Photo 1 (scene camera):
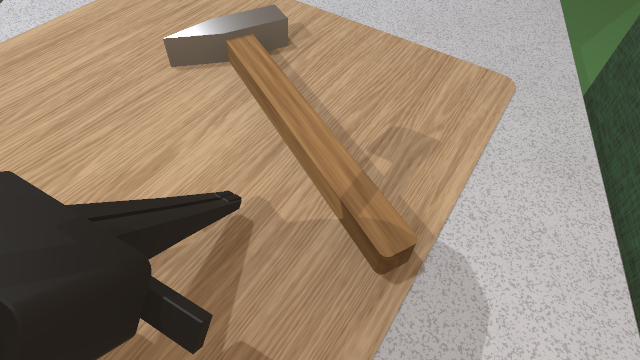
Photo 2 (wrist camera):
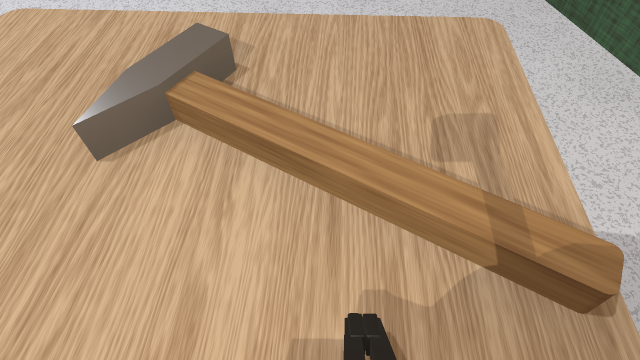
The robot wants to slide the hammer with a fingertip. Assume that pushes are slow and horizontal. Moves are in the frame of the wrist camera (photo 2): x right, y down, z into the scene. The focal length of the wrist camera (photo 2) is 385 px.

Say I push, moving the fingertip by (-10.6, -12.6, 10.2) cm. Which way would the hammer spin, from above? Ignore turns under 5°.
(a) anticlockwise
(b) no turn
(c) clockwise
a

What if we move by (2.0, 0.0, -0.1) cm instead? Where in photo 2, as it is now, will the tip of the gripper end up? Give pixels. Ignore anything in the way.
(413, 323)
